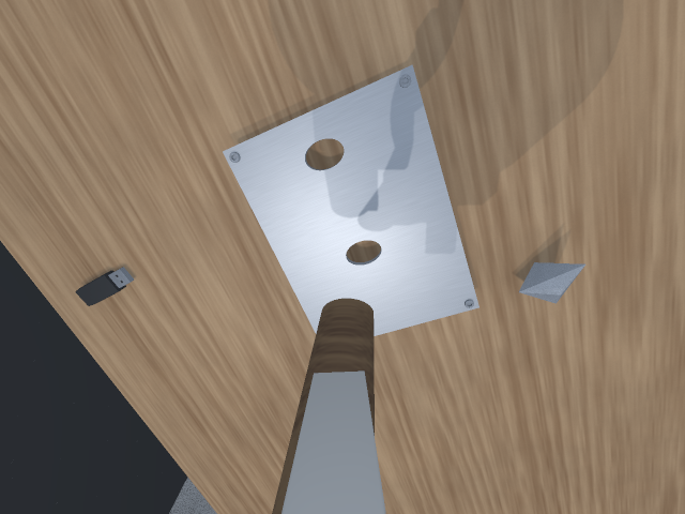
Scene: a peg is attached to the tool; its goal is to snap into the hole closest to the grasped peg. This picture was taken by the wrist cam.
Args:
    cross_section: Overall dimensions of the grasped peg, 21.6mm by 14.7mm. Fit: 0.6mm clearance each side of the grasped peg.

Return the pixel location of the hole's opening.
(363, 252)

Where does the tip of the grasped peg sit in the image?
(347, 313)

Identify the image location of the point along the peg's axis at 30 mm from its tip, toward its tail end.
(340, 369)

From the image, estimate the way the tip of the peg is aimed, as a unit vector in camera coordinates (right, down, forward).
[0.09, -0.43, 0.90]

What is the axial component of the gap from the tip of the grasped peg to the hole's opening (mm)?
67.8 mm

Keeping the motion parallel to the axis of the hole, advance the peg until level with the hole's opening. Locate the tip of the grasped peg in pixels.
(354, 250)

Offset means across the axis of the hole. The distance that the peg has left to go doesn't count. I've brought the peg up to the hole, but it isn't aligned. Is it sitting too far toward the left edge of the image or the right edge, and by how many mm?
The left edge, 5.9 mm

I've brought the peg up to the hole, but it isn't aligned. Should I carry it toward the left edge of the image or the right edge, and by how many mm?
The right edge, 5.9 mm

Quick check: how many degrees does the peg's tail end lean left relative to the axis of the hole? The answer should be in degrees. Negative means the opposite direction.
1

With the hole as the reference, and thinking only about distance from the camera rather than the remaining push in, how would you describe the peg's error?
Closer to the camera than the target

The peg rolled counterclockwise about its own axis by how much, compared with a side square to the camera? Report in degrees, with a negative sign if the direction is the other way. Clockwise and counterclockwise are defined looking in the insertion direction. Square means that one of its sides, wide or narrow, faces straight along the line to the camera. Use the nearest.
8

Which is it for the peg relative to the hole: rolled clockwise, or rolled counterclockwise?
Clockwise

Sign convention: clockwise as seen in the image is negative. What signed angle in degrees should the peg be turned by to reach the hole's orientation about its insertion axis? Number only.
19

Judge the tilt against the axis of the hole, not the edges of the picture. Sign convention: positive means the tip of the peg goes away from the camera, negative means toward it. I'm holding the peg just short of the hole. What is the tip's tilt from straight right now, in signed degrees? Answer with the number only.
-3

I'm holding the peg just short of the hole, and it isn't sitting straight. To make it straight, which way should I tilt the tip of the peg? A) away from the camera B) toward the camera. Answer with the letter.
A
